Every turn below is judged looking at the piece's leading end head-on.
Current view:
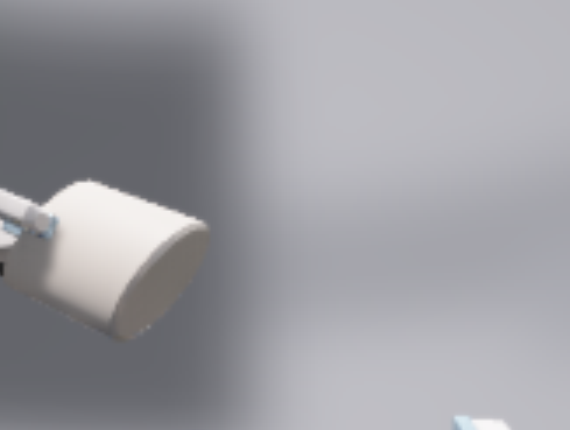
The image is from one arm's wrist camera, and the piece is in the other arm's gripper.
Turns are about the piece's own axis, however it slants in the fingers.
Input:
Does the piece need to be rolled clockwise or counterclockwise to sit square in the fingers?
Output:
counterclockwise
